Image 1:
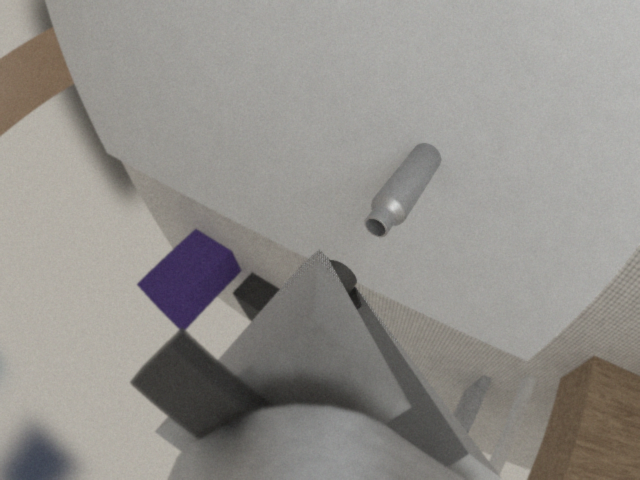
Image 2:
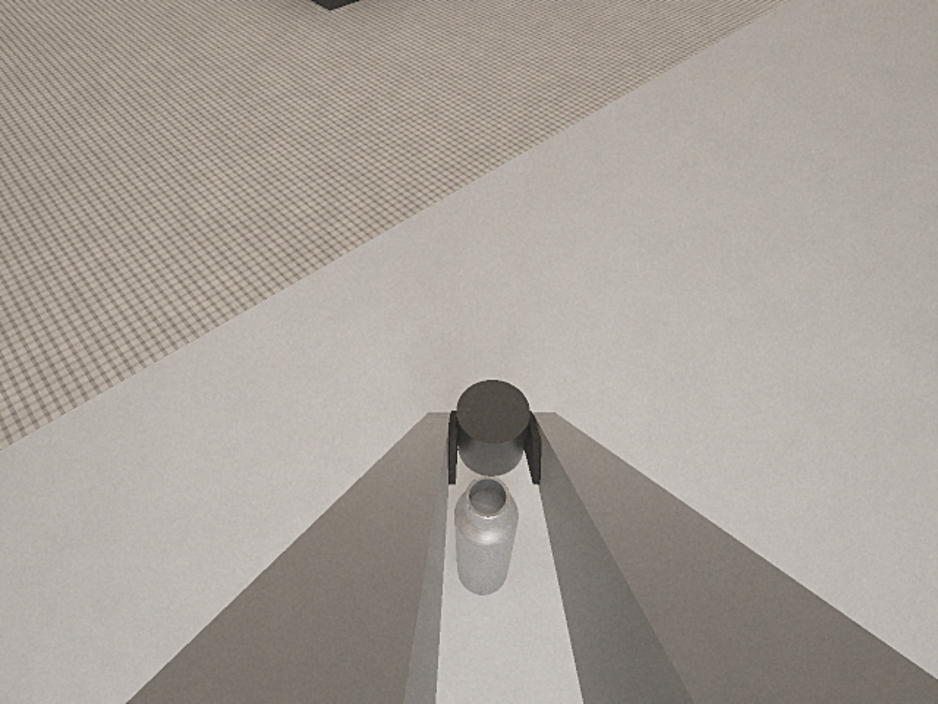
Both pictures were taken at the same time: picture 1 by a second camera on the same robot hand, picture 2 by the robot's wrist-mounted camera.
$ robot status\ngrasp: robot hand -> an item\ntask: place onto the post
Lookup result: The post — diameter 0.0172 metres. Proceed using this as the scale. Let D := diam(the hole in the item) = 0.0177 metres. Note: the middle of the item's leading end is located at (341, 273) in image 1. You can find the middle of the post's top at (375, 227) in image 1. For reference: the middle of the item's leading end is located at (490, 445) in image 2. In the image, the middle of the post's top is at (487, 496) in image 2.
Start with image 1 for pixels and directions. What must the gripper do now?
It's lined up and straight, so guide it straight on.
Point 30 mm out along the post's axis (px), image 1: (351, 259)
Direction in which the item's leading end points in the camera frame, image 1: [0.57, -0.64, 0.51]
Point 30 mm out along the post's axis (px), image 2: (490, 461)
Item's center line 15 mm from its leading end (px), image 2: (492, 422)
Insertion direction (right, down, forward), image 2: [0.00, 0.60, 0.80]
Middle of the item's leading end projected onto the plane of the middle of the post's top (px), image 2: (487, 496)
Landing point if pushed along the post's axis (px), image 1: (375, 227)
